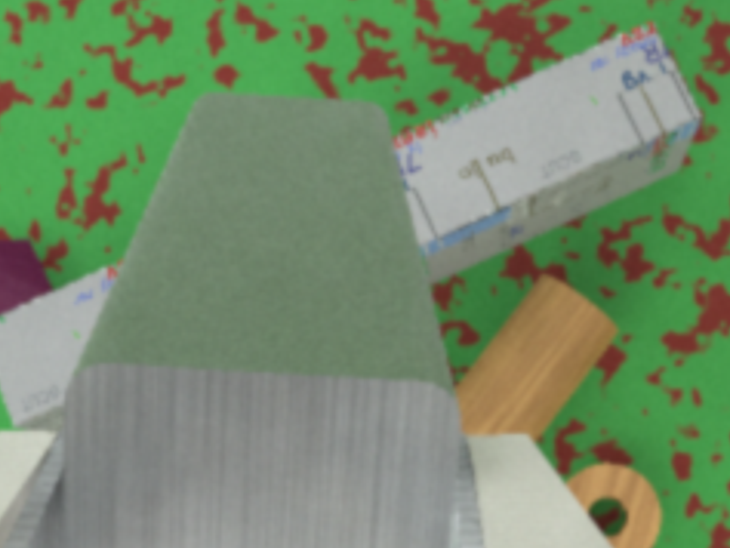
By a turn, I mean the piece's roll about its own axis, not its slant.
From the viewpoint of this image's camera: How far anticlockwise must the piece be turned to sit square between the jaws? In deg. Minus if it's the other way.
4
